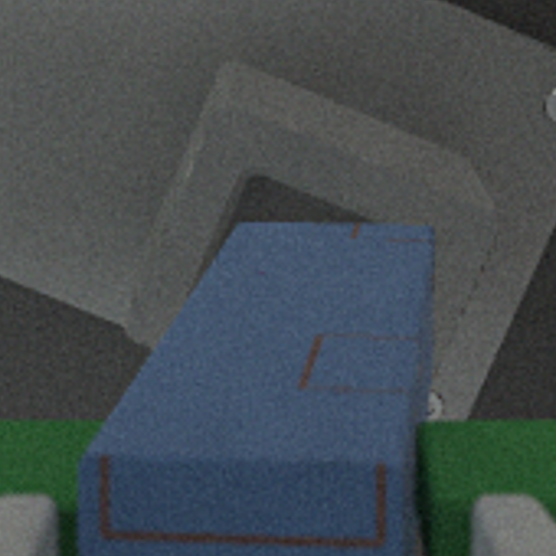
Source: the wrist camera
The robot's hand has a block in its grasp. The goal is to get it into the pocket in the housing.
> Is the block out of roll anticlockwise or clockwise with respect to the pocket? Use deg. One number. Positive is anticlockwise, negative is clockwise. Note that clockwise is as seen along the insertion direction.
+23
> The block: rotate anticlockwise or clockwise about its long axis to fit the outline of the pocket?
clockwise
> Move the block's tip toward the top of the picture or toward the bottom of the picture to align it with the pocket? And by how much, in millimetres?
down, 3.5 mm
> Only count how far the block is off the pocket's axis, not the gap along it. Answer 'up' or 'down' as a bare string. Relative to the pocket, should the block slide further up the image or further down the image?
down
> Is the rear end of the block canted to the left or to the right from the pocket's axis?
left
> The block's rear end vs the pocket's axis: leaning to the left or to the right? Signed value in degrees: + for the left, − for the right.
+6
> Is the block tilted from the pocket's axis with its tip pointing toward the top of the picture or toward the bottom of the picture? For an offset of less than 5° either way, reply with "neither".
neither
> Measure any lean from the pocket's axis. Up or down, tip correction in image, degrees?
Up 2°
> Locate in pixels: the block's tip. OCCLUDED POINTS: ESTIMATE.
[334, 295]
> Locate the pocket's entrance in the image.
[312, 276]
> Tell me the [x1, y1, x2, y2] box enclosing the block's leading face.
[236, 221, 435, 368]
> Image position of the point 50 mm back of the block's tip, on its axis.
[290, 424]
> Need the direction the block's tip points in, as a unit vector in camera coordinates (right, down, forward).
[0.10, -0.14, 0.99]
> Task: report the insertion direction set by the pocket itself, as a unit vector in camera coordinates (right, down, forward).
[0.00, -0.17, 0.98]
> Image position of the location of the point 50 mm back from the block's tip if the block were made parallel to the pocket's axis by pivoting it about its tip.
[355, 447]
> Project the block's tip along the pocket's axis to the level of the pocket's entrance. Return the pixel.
[328, 244]
